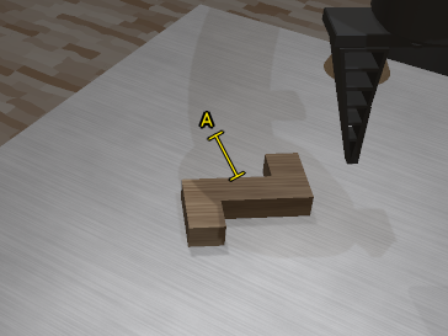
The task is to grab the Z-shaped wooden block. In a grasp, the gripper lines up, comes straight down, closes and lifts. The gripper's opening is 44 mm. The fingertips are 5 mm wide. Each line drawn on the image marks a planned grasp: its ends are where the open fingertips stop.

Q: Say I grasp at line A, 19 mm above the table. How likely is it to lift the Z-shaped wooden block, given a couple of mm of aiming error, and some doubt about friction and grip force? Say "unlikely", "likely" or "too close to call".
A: unlikely
